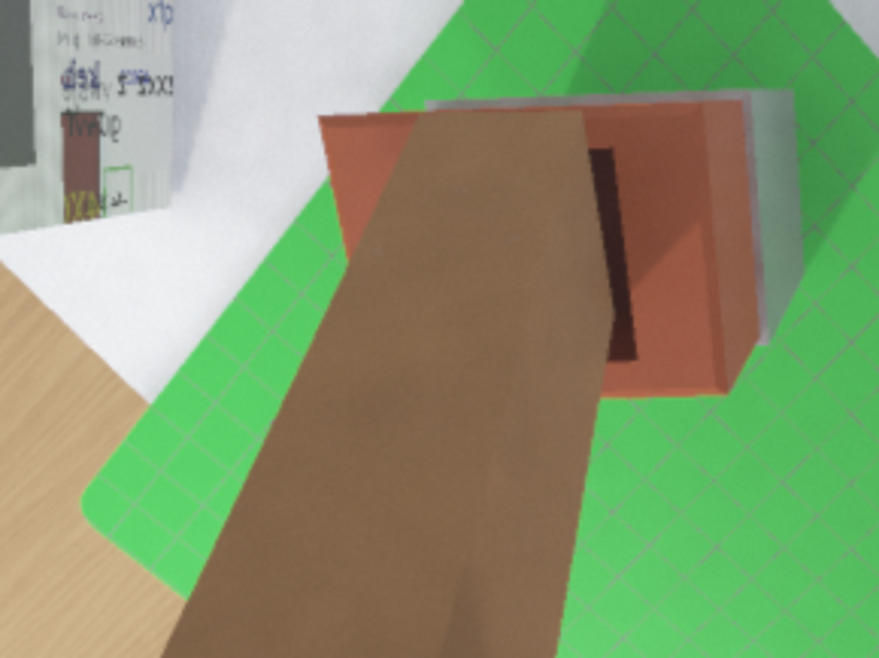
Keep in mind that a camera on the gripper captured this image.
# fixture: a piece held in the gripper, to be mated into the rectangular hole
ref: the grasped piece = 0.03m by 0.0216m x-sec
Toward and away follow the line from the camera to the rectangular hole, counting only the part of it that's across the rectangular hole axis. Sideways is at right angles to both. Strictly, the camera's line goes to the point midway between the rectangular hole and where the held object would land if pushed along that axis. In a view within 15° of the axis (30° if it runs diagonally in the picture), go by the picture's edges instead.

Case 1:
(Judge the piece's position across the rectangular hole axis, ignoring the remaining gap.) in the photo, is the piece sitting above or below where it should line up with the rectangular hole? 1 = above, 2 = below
1

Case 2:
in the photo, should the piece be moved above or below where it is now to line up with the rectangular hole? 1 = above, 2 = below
2

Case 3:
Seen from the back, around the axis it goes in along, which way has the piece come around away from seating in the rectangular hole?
Clockwise

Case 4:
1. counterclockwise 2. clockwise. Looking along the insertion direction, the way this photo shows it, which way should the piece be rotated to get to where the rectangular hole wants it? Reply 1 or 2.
1

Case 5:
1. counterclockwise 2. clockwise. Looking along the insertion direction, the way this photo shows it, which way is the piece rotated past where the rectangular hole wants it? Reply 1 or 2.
2

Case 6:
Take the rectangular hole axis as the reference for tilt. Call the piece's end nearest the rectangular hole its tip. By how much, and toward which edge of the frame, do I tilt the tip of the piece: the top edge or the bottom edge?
20° toward the bottom edge

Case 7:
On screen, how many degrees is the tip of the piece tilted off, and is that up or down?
20°, up
